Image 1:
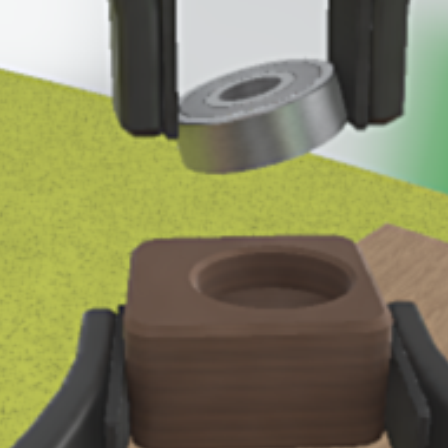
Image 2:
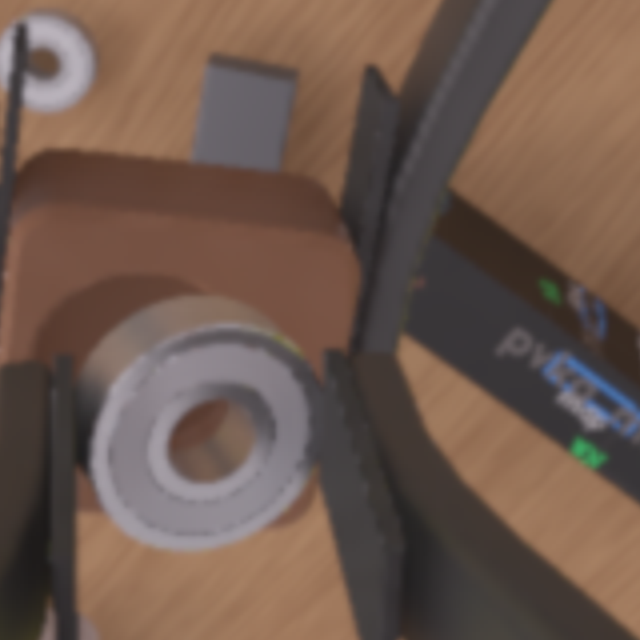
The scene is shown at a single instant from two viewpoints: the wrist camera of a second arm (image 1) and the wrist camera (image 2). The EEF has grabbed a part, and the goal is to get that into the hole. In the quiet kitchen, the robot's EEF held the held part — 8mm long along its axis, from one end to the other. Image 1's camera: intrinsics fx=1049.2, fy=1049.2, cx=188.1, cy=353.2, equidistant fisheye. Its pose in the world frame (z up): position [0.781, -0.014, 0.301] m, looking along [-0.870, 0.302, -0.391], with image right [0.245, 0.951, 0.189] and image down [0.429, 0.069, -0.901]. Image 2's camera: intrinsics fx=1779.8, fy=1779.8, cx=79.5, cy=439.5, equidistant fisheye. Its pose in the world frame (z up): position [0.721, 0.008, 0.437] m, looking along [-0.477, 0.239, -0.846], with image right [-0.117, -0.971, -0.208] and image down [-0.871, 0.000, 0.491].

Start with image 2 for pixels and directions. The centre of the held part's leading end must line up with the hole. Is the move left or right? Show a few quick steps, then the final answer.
Leading end at [185, 408], hole at [140, 375]
Gap along the axis ≈ 27.0 mm
Pushed straight in, it lands at [171, 305]
Its miss has a component of 38.5 px right
Scale that way ≈ 8.19 px/mm
Offset = 38.5 / 8.19 = 4.7 mm
So: left
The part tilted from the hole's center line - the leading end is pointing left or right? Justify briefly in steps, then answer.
Leading end at [185, 408]
10 mm back along its center line: [217, 450]
If it were straight, that would be at [191, 454]
The difference has a component of 26.7 px right
At about 9.73 px/mm, that's 26.7 / 9.73 = 2.7 mm
Its back end leans asin(2.7 / 10) = 16° that way, so its leading end points left
So: left
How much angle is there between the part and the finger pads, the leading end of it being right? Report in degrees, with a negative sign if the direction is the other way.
-16
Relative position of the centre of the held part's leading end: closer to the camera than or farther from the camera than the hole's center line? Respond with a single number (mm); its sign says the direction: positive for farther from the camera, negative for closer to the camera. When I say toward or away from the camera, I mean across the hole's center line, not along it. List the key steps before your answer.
Image 2: leading end at [185, 408], hole at [140, 375]
Image 1: leading end at [264, 137], hole at [273, 275]
Let g be the gap along the axis, d the offset away from image 2's camera, and s the offset to the right in image 2
s ≈ 4.7 mm
In image 2 it looks 3.9 mm out along the axis: 0.45 g + 0.89 d - 0.02 s = 3.9
In image 1 it looks 21.2 mm out along the axis: 0.93 g + 0.36 d - 0.12 s = 21.2
Solving: g = 26.9 mm, d = -9.1 mm
So: -9.1
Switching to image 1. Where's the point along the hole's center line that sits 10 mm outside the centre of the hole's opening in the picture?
[273, 220]
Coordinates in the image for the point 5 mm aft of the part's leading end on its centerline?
[255, 107]
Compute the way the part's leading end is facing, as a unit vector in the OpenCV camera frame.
[0.29, 0.83, 0.48]
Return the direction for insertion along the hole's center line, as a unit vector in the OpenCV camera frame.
[0.02, 0.89, 0.45]
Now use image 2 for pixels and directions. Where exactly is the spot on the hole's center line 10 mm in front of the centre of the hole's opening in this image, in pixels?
[143, 413]
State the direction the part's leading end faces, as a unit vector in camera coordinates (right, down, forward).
[-0.28, -0.44, 0.85]
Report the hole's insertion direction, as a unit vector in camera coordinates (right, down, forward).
[-0.01, -0.48, 0.88]
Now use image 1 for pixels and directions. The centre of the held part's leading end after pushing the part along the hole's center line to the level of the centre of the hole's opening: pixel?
[263, 298]
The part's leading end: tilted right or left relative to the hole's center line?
right
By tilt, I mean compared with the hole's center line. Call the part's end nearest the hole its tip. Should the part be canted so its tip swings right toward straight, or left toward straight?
Left
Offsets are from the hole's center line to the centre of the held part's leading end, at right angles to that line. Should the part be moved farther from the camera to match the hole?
Yes
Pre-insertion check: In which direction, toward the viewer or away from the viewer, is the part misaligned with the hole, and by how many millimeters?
Toward the viewer, 10.1 mm
